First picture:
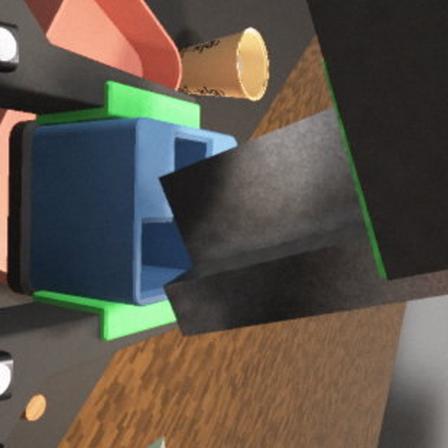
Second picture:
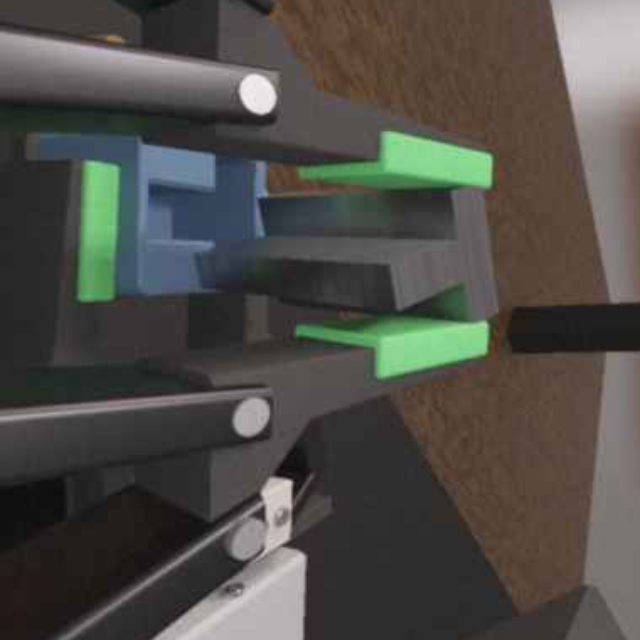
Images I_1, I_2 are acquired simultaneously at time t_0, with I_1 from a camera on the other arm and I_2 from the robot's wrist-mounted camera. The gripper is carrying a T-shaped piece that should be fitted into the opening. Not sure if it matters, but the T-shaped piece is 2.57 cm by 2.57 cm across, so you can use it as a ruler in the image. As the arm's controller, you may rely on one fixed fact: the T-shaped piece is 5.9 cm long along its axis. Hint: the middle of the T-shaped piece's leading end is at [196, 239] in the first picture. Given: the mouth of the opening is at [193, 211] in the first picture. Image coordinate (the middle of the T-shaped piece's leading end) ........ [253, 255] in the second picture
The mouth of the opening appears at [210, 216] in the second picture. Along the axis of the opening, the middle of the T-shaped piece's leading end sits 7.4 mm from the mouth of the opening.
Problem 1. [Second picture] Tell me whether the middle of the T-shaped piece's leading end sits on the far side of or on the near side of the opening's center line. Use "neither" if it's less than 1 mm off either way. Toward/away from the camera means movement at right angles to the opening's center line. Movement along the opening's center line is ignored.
Far side
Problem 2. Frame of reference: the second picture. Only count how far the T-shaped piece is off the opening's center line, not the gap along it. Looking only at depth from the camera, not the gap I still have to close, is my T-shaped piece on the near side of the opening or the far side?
It's on the far side.
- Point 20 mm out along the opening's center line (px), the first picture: [281, 214]
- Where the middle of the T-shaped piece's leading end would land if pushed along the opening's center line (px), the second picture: [227, 256]
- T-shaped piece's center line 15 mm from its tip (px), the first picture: [265, 218]
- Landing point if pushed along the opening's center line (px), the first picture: [165, 236]
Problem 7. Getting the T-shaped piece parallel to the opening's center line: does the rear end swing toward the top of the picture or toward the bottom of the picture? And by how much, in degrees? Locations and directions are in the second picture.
1° up
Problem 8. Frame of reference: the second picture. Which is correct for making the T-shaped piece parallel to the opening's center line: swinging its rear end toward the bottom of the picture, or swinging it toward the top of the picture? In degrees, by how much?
1° up
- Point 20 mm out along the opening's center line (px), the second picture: [284, 213]
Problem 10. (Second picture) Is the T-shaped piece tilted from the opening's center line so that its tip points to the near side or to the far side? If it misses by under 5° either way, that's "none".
Far side
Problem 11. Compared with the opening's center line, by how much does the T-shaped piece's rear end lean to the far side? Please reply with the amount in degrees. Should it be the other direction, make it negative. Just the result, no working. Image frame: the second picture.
-16
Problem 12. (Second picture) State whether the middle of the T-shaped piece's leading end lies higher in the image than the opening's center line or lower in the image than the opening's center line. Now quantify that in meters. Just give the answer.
0.009 m lower
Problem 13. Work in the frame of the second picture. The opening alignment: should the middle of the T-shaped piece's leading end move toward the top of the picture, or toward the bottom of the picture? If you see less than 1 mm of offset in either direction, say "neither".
Up
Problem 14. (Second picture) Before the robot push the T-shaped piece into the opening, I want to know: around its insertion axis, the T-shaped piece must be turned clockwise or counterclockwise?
Clockwise
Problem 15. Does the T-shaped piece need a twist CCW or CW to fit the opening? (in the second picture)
It needs a 15° twist CW.
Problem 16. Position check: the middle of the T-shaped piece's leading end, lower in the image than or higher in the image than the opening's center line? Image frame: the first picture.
Lower
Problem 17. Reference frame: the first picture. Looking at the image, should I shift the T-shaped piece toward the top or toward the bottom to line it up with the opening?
Shift it toward the top of the image.
